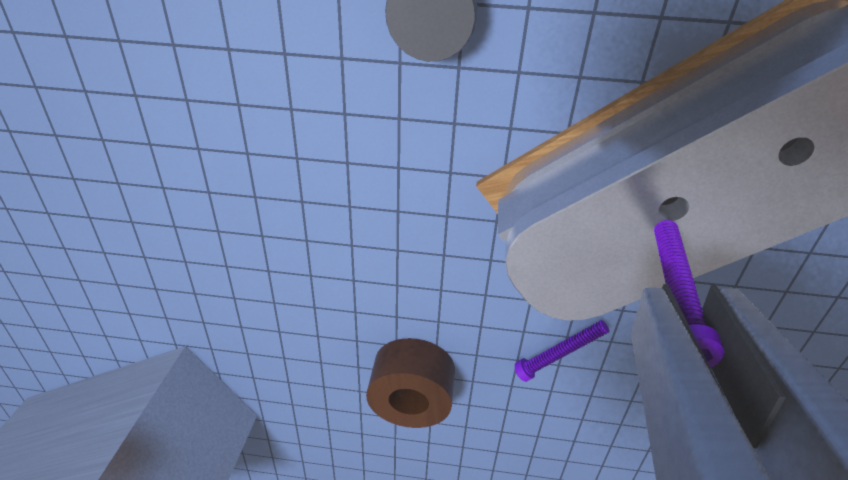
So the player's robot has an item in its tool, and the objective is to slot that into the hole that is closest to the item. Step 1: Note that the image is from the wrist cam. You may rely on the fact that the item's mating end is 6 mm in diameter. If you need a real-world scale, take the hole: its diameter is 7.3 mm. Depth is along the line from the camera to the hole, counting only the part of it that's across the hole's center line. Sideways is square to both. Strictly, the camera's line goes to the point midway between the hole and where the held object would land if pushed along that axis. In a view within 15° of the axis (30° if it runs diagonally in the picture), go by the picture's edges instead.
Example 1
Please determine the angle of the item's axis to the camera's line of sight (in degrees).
37°

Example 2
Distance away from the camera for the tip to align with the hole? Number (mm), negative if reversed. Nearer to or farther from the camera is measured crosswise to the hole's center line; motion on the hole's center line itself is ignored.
-4.7

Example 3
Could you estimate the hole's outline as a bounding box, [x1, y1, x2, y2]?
[658, 196, 689, 220]

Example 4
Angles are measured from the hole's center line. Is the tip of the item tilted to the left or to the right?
The tip is tilted to the right.

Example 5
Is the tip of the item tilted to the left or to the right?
The tip is tilted to the right.

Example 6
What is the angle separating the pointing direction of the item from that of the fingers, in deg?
9°

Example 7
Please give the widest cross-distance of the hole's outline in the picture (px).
31 px

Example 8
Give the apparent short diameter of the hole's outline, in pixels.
23 px

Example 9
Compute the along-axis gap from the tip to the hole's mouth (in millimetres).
0.4 mm

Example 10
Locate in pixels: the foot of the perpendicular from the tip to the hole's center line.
(674, 209)

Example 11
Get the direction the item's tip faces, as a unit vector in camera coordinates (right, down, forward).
[0.21, -0.60, 0.77]

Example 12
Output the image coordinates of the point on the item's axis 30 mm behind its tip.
(686, 309)

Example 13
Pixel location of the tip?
(665, 228)

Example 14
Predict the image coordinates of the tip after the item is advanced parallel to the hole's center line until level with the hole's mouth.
(665, 227)

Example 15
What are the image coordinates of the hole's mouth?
(673, 208)
